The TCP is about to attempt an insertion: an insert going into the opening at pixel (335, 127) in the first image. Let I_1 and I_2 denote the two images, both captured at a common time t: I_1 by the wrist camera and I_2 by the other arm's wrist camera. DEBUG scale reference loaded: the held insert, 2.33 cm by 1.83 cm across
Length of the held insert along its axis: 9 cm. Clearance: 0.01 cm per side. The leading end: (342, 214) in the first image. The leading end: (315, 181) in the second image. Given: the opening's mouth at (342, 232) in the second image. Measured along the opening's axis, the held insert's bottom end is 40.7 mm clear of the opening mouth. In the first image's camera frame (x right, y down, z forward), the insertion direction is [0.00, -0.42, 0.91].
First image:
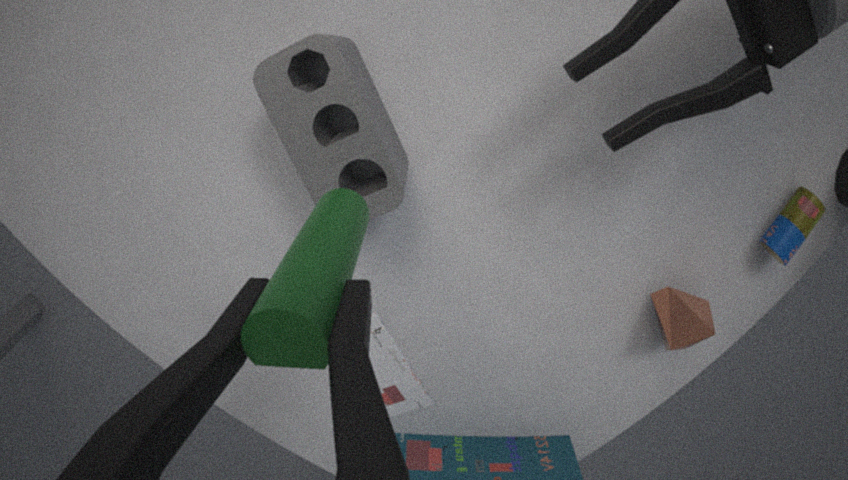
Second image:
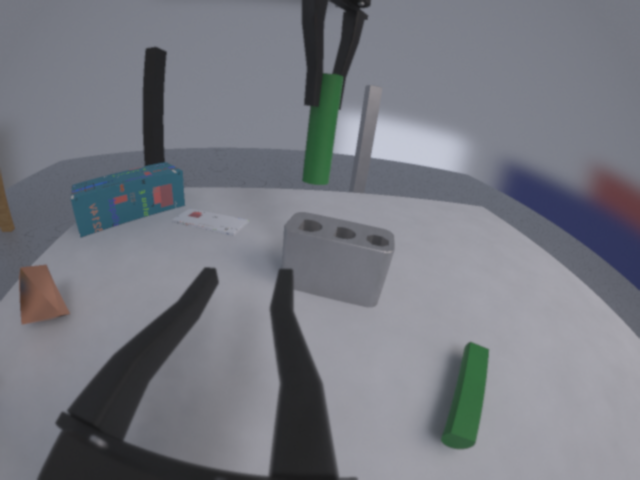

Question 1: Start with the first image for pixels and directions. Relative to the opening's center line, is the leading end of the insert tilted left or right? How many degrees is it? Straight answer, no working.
0°
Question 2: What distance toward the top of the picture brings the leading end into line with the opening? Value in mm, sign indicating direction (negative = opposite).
+30.1
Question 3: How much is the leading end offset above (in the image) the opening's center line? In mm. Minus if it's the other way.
-30.1
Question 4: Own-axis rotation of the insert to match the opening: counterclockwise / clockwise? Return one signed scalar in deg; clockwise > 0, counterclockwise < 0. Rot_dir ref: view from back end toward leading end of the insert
-23
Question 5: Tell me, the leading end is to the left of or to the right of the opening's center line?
Right
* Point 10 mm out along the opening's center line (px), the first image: (331, 131)
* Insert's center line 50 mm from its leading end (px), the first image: (317, 270)
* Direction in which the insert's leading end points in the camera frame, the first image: [0.00, -0.42, 0.91]
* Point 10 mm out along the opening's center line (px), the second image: (344, 222)
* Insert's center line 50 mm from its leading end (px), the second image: (322, 122)
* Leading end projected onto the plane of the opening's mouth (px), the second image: (310, 223)
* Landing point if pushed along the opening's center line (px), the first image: (356, 184)
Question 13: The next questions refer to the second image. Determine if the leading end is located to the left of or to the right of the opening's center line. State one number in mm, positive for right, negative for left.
-30.3
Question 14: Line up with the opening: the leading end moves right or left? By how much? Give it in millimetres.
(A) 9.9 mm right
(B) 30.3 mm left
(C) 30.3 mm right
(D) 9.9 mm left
C
